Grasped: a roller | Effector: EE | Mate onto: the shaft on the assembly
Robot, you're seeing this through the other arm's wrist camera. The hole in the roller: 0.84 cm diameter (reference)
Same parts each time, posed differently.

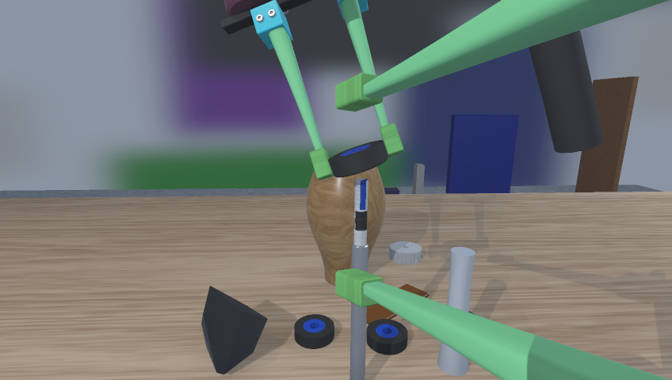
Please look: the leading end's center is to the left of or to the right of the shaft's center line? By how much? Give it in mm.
0 mm
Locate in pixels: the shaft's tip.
[361, 179]
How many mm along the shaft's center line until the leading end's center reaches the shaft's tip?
8 mm

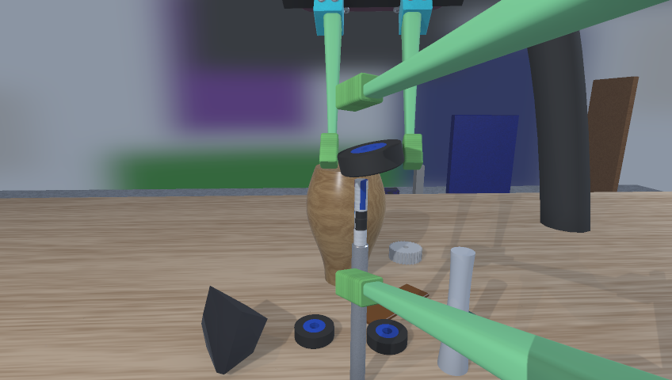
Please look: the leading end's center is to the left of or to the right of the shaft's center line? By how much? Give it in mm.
6 mm right
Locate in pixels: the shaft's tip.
[361, 179]
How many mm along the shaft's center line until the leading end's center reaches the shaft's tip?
12 mm

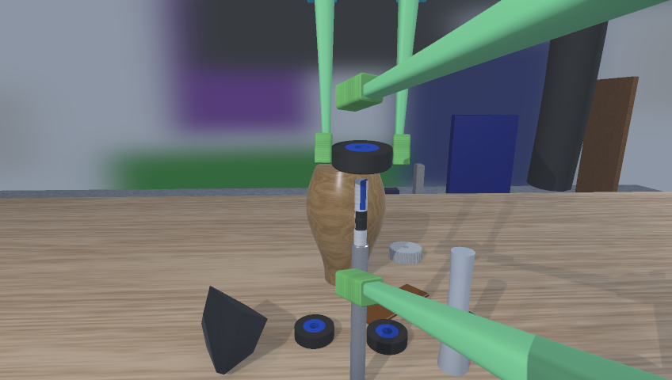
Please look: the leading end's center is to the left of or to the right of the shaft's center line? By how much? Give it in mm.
0 mm
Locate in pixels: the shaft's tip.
[361, 179]
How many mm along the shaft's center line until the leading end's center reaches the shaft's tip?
10 mm

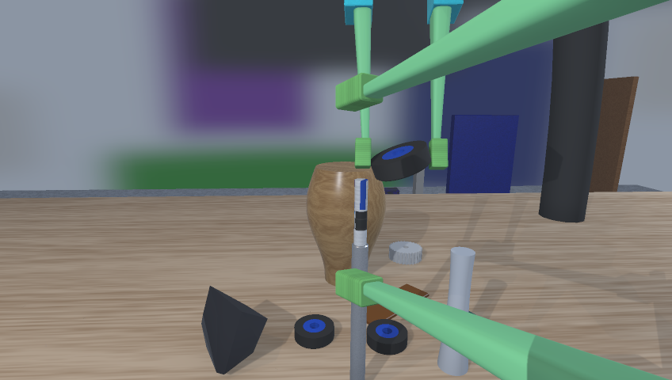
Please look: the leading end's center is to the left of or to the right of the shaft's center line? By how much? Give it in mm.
24 mm right
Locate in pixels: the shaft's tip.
[361, 179]
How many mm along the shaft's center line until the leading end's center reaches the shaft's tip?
7 mm
